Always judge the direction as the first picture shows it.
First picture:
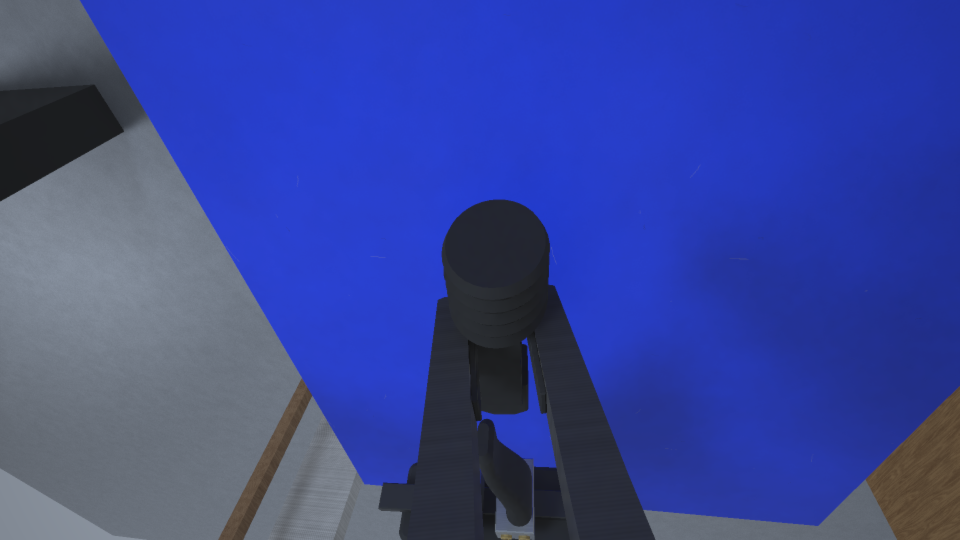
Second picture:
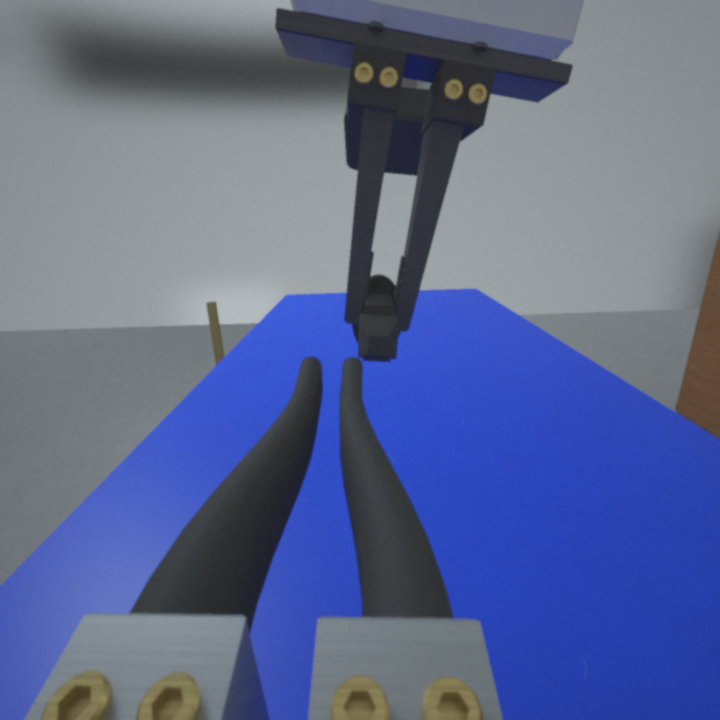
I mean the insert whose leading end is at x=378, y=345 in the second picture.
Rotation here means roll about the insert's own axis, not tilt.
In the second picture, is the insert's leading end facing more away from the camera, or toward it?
toward

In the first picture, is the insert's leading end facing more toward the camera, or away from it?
away

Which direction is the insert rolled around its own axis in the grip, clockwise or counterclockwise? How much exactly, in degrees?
6 degrees clockwise
